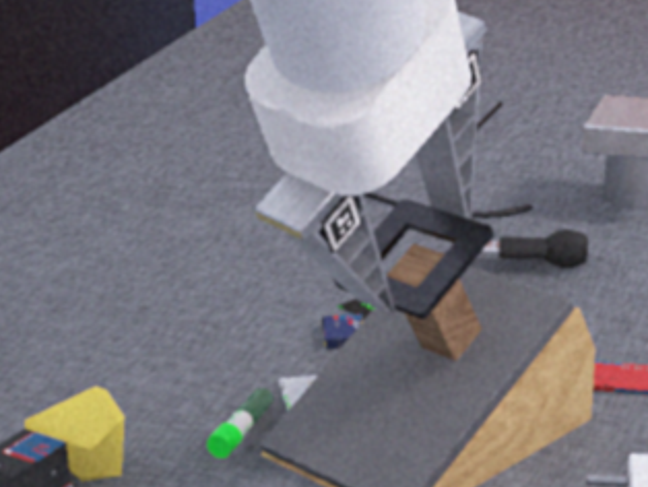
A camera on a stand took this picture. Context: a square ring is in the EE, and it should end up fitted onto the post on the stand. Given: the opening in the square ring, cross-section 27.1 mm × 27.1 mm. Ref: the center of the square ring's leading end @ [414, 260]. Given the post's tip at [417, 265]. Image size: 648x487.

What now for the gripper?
It's lined up and straight, so guide it straight on.

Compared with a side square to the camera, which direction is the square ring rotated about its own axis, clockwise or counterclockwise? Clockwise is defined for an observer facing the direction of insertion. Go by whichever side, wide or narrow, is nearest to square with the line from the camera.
Counterclockwise

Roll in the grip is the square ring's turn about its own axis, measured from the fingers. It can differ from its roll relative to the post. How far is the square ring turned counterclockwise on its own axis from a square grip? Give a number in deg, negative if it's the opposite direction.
0

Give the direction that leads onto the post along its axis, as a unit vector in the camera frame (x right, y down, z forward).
[0.40, 0.60, 0.69]

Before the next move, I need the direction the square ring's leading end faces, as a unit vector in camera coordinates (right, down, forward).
[0.40, 0.60, 0.69]

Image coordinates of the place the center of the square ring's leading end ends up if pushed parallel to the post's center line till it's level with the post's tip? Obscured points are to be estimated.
[417, 265]
